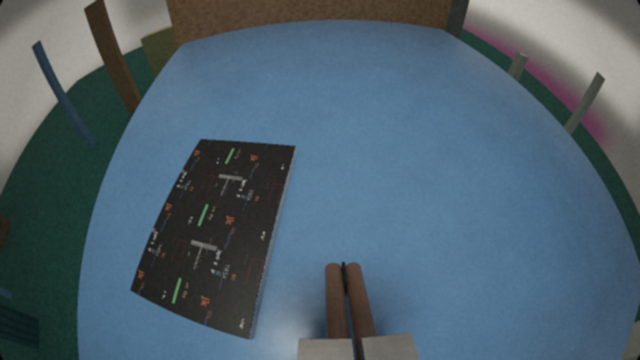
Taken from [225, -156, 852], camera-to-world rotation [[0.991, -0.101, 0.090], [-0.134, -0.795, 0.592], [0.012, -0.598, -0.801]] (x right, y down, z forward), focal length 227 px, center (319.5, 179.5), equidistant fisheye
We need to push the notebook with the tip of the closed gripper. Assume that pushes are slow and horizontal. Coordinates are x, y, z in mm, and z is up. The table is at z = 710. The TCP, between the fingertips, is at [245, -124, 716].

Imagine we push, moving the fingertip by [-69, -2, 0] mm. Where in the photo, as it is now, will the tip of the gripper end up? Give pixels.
[230, 280]

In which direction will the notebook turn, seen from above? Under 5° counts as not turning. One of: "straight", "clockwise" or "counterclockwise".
clockwise
